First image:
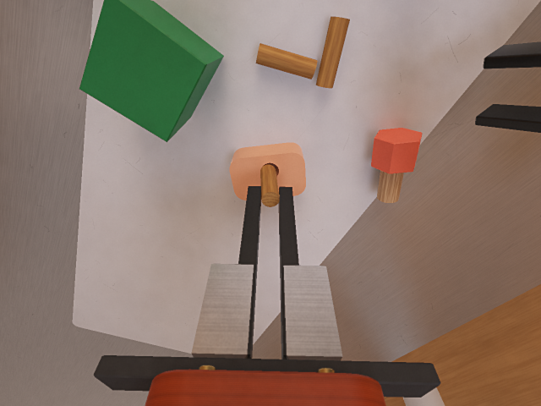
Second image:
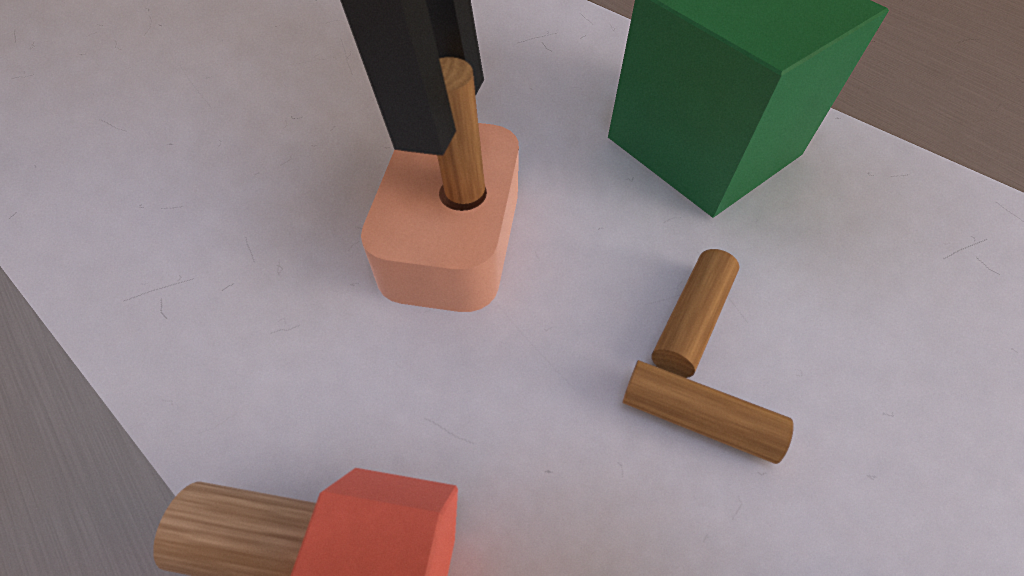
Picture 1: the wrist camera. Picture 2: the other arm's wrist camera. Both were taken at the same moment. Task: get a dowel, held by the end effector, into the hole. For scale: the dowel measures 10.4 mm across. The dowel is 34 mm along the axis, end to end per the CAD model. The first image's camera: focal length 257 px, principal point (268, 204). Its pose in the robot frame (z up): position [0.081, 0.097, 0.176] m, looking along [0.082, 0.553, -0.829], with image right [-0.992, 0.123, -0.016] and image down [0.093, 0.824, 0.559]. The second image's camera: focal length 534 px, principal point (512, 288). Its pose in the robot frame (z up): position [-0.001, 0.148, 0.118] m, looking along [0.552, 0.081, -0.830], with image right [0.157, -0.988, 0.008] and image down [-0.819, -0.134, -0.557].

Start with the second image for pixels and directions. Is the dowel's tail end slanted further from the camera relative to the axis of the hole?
no

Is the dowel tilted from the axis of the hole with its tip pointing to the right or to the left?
right

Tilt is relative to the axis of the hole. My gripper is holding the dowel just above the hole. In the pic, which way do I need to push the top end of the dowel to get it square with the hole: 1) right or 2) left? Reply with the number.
1

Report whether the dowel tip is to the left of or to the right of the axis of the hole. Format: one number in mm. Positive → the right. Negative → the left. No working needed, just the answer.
+0.6

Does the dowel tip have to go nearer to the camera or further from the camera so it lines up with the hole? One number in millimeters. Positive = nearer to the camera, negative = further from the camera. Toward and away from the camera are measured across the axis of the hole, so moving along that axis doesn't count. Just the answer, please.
+1.2
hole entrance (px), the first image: (270, 171)
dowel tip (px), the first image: (268, 171)
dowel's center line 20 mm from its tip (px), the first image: (269, 186)
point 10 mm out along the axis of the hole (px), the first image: (269, 178)
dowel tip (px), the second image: (464, 187)
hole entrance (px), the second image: (462, 192)
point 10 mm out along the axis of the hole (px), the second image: (460, 163)
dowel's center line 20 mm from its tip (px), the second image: (455, 127)
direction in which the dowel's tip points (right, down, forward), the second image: [0.03, 0.51, 0.86]
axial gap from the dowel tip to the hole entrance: 0.5 mm
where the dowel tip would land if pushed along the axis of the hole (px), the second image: (464, 189)
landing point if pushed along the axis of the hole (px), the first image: (268, 171)

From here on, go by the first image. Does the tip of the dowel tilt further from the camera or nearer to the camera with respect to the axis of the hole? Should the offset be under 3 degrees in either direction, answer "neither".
neither
